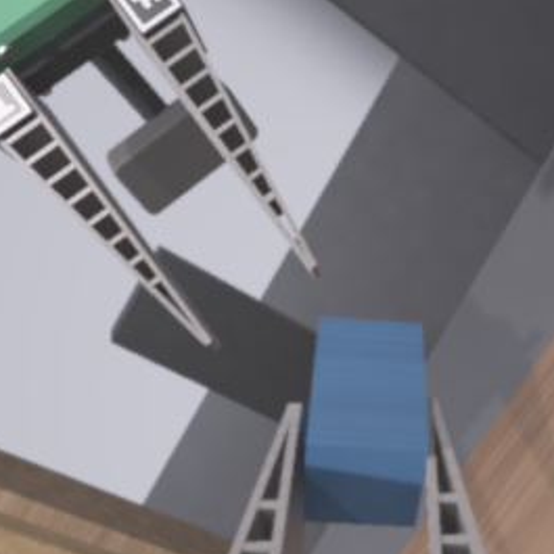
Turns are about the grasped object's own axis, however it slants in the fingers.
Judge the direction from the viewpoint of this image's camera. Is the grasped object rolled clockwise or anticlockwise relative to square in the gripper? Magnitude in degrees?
8.3 degrees clockwise
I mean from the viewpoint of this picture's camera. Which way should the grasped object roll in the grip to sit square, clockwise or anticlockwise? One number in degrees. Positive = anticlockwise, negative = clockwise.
8.3
